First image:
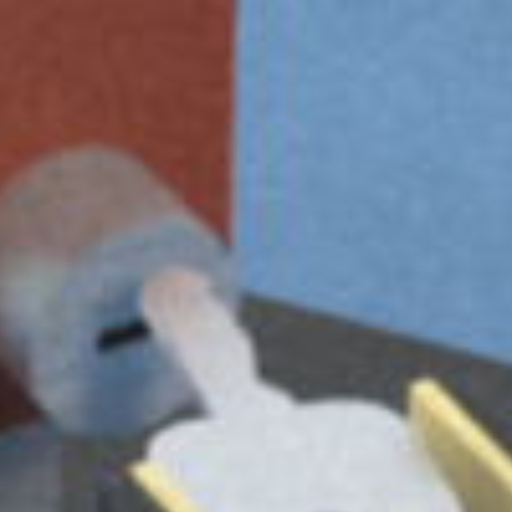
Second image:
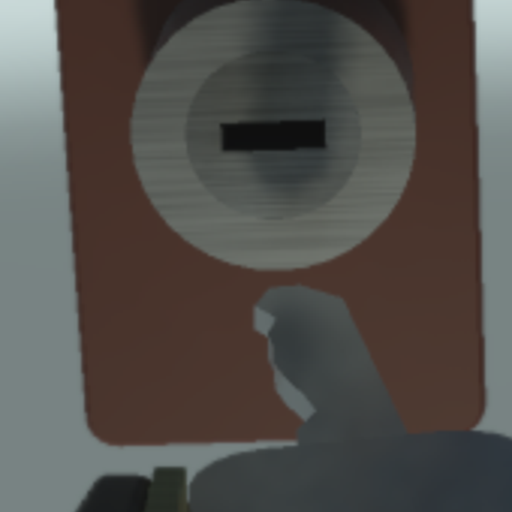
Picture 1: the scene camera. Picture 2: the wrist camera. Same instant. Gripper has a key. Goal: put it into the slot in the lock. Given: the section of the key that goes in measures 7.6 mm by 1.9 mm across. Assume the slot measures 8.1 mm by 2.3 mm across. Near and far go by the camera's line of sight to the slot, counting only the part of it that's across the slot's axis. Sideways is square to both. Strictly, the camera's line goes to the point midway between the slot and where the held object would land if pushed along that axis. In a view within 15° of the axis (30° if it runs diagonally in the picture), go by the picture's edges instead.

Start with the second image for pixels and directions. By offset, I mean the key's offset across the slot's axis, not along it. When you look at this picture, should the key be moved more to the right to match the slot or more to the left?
left
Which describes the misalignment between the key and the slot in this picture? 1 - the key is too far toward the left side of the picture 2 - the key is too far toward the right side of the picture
2
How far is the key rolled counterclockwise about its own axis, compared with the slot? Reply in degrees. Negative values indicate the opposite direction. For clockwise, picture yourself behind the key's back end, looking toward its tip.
-2
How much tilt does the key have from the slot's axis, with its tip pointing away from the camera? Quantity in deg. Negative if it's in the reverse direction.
-2
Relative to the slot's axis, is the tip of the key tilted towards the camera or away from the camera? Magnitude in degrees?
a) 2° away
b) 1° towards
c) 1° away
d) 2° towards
d
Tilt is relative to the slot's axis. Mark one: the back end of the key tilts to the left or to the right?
right
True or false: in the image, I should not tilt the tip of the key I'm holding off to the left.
True
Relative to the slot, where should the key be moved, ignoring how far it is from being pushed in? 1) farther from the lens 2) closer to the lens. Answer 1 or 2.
2
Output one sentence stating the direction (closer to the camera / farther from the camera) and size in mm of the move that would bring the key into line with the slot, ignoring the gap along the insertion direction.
Move it 10.1 mm closer to the camera.
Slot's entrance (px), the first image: (135, 330)
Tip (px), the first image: (170, 276)
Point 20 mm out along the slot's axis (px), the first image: (245, 447)
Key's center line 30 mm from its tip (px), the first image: (276, 453)
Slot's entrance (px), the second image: (273, 135)
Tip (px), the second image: (285, 297)
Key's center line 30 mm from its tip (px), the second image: (367, 492)
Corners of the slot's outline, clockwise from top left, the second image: (220, 123), (324, 119), (326, 148), (222, 152)
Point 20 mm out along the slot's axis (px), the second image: (258, 220)
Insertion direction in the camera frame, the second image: [0.00, -0.24, 0.97]
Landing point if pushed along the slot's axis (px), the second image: (289, 263)
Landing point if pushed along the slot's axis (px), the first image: (129, 233)
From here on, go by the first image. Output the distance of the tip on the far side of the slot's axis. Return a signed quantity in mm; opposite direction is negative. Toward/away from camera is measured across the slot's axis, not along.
-8.9
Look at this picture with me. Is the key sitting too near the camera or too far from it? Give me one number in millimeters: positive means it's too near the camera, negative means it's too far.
+8.9 mm
